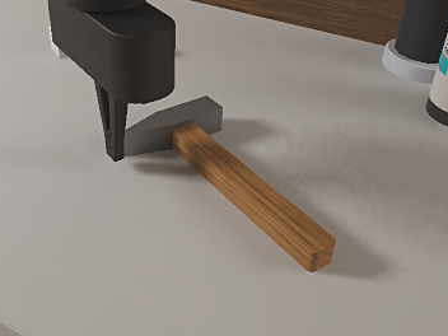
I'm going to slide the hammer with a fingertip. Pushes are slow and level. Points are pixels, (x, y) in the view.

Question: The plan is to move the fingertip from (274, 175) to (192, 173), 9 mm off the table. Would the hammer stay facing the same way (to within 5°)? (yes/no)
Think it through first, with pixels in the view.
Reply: In the view, it goes mostly left.
The center of mass is at (184, 131).
The push's line passes below the center of mass.
Pushing left, below the center of mass, turns it clockwise.
Answer: no
